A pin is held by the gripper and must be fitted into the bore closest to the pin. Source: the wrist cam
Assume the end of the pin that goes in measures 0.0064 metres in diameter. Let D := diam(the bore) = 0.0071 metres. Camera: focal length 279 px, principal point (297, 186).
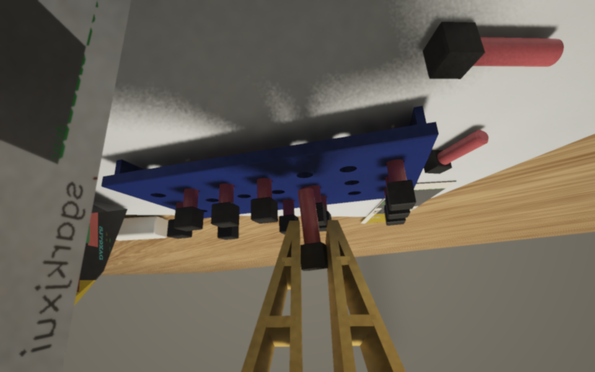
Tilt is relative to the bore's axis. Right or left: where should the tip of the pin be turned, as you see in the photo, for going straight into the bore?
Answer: right
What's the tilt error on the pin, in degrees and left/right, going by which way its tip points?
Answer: 4.0° left
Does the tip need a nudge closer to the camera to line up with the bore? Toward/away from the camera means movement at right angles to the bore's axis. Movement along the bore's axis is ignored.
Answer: no
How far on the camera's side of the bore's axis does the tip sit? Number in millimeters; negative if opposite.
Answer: 3.9
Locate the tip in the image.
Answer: (305, 188)
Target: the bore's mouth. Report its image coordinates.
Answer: (304, 175)
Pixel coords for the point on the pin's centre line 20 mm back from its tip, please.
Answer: (311, 238)
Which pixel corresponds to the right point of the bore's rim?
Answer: (313, 174)
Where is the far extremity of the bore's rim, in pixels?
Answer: (304, 178)
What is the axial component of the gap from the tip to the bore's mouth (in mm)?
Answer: 7.0
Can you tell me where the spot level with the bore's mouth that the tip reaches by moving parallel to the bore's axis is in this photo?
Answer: (304, 172)
